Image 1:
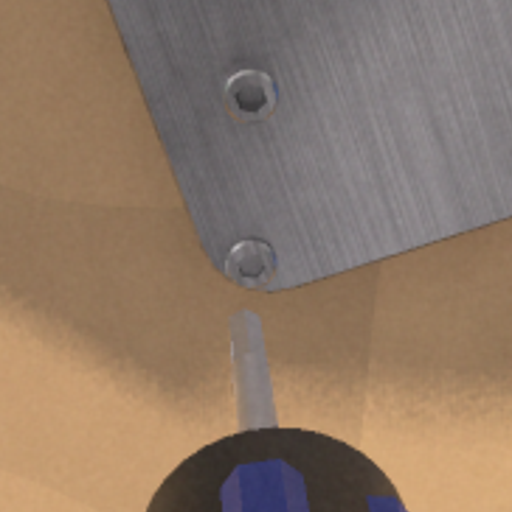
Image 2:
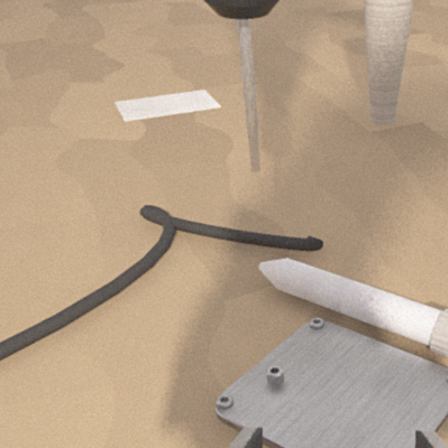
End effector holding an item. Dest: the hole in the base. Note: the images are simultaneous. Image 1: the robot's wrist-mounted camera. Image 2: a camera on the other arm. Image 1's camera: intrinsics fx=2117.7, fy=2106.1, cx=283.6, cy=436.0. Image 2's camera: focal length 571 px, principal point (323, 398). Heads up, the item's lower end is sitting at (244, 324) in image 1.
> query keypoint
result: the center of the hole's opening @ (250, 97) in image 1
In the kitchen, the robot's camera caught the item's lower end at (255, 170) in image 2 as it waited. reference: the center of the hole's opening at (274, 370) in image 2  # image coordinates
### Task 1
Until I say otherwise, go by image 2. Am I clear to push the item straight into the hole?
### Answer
No. Tilt the item's back end 3 deg to the far side, pivoting on its tip. Twist it 18 deg counterclockwise, as seen from its back end. Then guide it straight in.
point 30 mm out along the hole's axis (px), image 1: (249, 173)
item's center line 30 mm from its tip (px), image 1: (265, 478)
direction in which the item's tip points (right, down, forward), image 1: [-0.07, -0.42, 0.91]
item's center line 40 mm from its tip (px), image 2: (242, 4)
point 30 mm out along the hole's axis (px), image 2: (268, 303)
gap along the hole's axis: 75 mm
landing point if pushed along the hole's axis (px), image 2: (275, 369)
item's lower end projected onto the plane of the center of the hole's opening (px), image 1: (249, 93)

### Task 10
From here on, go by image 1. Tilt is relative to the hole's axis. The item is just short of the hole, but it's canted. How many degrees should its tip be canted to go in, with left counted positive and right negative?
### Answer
-3°

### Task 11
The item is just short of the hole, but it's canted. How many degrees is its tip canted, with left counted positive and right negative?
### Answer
+3°
